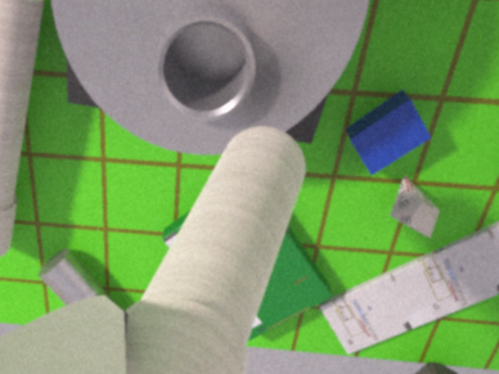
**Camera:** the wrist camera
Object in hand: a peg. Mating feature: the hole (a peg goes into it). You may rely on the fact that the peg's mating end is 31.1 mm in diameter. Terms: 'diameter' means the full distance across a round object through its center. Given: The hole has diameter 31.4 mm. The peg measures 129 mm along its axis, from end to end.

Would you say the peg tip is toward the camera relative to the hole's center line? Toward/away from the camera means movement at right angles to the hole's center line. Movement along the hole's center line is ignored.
No

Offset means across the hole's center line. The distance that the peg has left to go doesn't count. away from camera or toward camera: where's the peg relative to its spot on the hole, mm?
away from camera, 21.7 mm

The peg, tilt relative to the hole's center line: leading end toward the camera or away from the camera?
Away

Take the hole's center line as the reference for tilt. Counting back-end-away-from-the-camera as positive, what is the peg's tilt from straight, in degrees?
-2 degrees
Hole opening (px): (203, 72)
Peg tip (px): (262, 167)
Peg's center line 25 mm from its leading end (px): (247, 203)
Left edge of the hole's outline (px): (162, 69)
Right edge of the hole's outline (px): (245, 74)
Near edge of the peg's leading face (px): (269, 127)
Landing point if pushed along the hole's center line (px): (264, 132)
